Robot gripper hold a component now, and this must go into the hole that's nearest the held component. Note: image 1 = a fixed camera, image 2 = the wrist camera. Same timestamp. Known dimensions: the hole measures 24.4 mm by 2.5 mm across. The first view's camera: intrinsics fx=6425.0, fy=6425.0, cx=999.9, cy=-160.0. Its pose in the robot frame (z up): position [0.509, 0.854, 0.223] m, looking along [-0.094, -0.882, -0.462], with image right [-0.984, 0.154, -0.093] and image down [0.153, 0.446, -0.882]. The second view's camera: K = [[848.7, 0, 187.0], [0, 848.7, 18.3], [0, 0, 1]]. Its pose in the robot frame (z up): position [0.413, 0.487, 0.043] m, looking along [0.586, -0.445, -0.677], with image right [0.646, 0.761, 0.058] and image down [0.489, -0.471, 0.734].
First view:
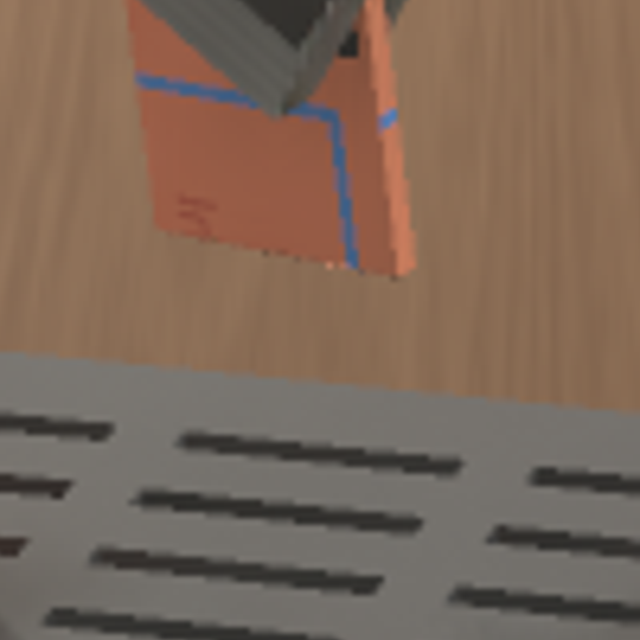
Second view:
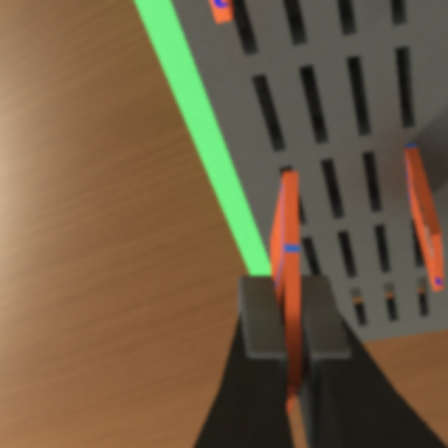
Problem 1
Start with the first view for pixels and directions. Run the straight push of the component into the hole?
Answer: No. Swing the component's tail end 2.2° left and 7.5° toward the camera, pivoting on its leading end. Roll it 14.1° counterclockwise, as seen from its tail end. Then push it straight in.
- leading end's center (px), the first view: (284,250)
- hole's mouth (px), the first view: (318,454)
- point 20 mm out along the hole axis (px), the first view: (281,237)
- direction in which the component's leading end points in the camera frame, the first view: [0.08, 0.94, 0.34]
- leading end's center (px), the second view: (283,206)
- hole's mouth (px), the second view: (270,115)
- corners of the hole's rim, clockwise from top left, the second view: (251,76), (265,73), (286,149), (274,152)
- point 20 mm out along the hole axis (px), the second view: (284,212)
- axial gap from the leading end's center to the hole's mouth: 19 mm
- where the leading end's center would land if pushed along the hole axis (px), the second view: (269,115)
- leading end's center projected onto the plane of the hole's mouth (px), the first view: (318,453)

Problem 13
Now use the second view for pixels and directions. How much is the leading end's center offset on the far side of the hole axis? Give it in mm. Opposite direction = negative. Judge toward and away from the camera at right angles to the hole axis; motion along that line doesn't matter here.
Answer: 0
